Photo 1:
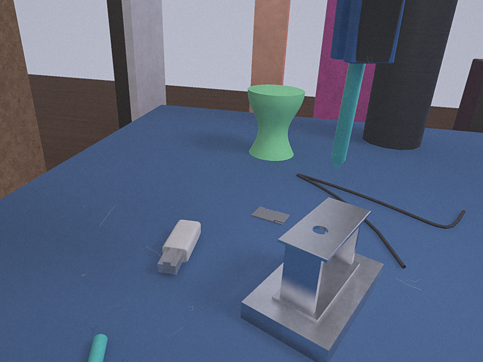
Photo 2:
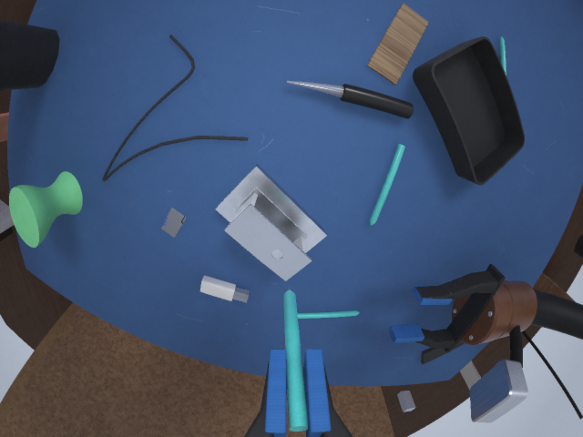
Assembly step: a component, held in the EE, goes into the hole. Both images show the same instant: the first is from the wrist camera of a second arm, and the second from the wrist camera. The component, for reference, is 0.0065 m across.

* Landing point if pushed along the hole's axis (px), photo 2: [288, 254]
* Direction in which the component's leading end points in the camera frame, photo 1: [-0.07, 0.90, 0.44]

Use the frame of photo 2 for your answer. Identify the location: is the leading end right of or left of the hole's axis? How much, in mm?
Right, 7.2 mm

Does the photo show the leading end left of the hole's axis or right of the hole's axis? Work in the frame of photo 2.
Right
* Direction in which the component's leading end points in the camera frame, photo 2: [-0.04, -0.36, 0.93]
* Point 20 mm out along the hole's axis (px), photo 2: [276, 271]

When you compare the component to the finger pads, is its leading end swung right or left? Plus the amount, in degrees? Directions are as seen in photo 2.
Left, 2°
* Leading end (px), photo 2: [289, 291]
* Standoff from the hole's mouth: 38.4 mm
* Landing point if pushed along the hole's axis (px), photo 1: [325, 237]
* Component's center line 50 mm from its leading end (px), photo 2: [294, 368]

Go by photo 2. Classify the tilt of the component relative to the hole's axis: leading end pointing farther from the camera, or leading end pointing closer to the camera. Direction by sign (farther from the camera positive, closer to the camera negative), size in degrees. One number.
1
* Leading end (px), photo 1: [336, 166]
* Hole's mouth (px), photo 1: [320, 229]
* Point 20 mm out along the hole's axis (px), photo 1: [325, 195]
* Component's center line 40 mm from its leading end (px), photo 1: [354, 76]
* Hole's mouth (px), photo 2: [277, 254]

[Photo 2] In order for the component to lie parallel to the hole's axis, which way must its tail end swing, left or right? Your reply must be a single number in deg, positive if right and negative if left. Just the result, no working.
-1

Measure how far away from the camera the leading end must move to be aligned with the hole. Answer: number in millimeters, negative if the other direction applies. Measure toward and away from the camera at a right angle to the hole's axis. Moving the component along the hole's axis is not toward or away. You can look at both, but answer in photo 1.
6.6

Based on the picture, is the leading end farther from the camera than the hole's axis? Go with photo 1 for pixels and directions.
No
